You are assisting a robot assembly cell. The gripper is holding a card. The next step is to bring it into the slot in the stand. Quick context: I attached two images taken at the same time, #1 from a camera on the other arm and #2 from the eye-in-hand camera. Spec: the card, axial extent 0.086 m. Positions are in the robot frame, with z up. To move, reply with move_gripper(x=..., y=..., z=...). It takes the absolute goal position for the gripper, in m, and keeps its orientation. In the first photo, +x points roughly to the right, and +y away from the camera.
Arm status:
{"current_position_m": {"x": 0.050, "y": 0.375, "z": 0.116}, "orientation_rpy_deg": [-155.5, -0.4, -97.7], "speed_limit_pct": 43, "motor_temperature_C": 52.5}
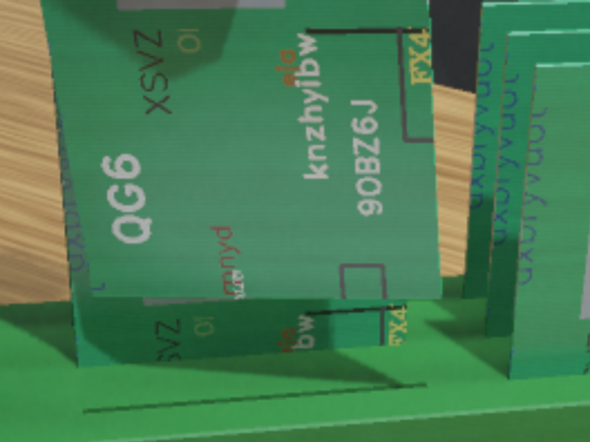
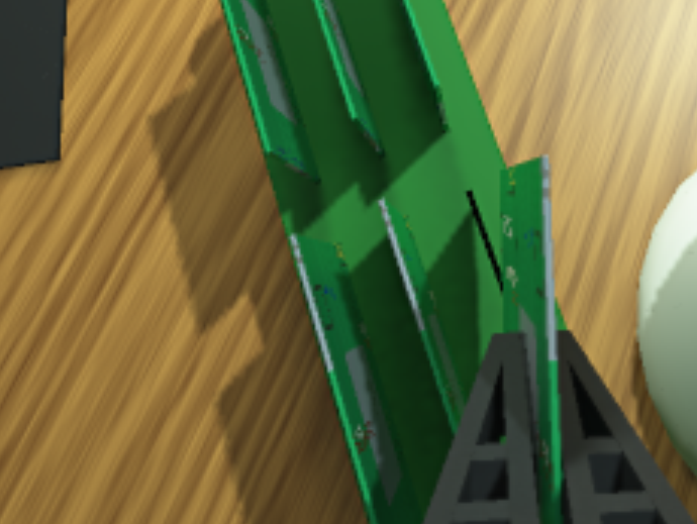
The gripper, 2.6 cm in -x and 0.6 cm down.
move_gripper(x=0.024, y=0.375, z=0.110)
